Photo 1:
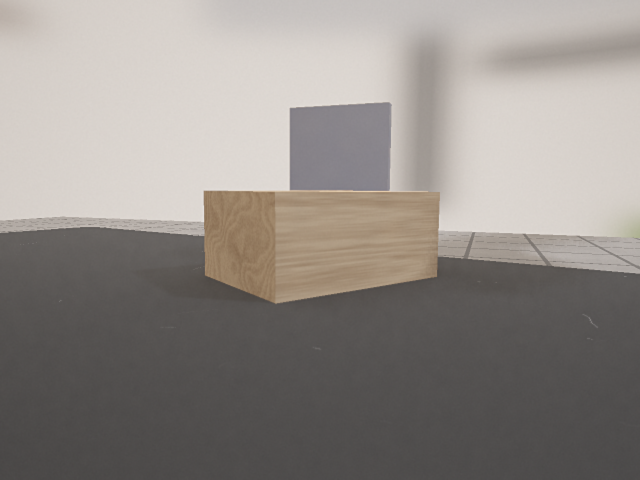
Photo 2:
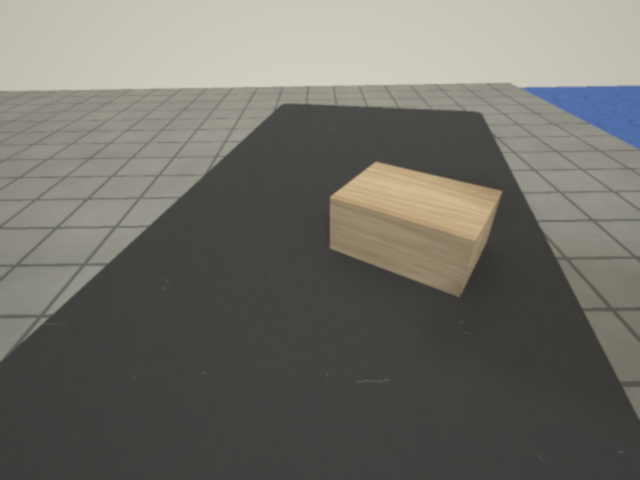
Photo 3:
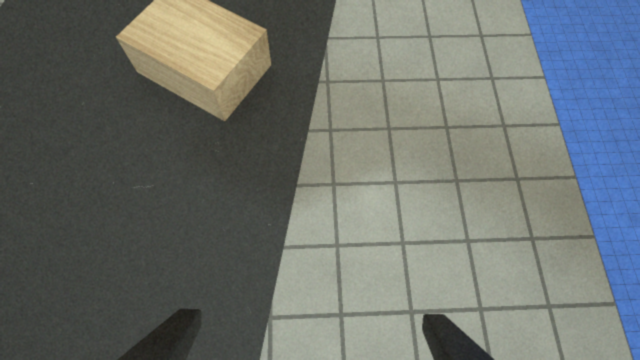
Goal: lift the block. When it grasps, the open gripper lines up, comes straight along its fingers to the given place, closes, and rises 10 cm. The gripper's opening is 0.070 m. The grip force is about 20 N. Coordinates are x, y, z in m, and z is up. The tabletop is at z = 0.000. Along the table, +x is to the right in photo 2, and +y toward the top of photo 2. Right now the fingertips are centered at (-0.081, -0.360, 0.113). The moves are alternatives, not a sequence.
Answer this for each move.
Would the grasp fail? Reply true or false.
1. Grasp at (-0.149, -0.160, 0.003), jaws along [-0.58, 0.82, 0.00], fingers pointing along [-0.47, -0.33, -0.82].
true
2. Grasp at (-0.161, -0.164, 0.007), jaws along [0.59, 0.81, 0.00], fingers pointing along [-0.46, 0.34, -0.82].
false
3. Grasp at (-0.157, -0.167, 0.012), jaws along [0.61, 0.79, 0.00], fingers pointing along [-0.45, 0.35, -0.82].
false
